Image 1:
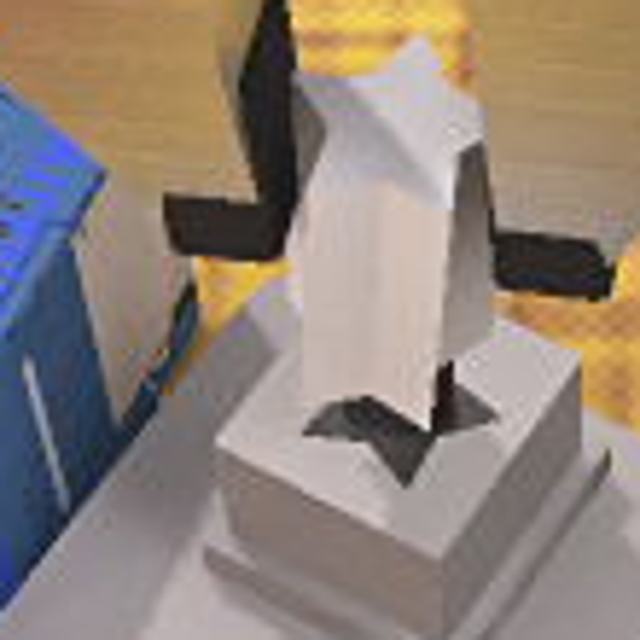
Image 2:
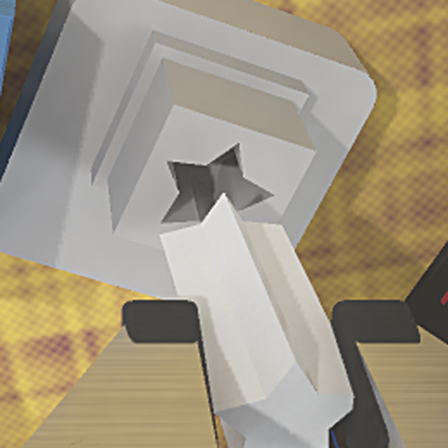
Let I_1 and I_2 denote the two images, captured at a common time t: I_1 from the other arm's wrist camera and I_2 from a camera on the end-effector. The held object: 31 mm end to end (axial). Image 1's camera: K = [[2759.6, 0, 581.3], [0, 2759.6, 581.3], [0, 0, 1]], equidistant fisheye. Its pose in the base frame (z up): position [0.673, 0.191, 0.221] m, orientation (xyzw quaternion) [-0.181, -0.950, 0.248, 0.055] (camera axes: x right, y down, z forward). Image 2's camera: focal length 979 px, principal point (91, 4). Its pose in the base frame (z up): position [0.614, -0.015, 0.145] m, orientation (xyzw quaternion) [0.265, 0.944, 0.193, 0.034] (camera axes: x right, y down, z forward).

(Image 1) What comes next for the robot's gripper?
Tilt the held object's rear end 4 degrees left and 3 degrees away from the camera, pivoting on its tip. Twist it 21 degrees clockwise, as seen from its rear end. Move the held object 1.0 mm right and 1.4 mm away from the camera. Then push it straight in.
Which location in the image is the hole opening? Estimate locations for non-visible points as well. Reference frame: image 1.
(399, 399)
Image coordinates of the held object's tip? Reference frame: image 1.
(382, 344)
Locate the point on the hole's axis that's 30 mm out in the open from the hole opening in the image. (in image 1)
(383, 184)
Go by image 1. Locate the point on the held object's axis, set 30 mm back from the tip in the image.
(397, 130)
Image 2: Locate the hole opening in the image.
(213, 193)
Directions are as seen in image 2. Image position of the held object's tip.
(220, 246)
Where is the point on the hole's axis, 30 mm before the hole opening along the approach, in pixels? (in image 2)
(251, 334)
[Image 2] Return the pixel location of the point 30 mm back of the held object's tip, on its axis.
(286, 418)
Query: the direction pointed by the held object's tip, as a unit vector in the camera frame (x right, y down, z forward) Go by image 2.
[-0.13, -0.41, 0.90]
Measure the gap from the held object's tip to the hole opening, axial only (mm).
10.5 mm
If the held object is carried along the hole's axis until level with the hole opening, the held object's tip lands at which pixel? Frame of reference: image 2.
(208, 203)
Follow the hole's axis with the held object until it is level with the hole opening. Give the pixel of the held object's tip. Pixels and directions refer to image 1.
(388, 413)
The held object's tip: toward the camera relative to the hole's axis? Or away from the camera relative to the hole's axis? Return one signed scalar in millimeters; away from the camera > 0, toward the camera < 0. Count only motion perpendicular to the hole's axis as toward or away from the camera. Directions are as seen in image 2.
1.4
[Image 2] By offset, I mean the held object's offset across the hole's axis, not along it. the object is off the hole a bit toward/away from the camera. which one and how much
away, 1.4 mm
